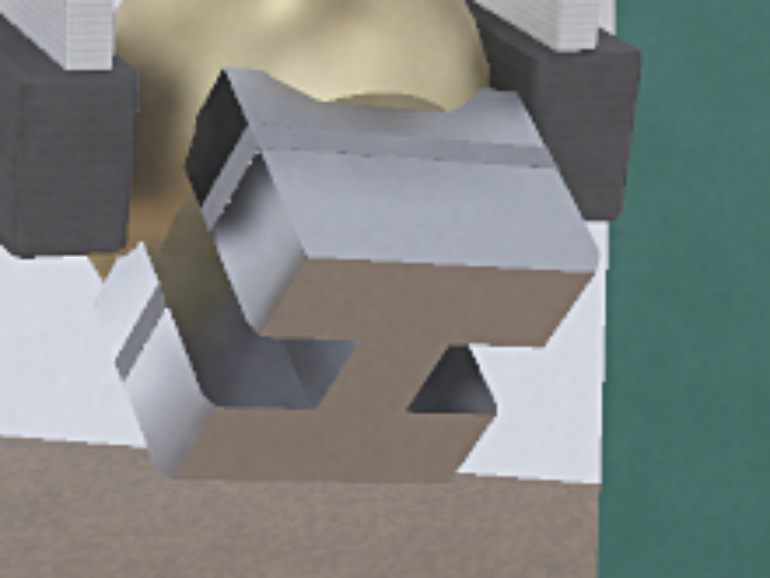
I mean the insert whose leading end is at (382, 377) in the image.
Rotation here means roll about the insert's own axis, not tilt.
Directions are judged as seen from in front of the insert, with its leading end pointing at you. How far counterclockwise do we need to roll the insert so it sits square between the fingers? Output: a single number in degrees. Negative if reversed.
9
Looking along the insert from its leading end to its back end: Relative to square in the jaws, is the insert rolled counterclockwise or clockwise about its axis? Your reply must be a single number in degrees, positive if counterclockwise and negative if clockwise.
-9
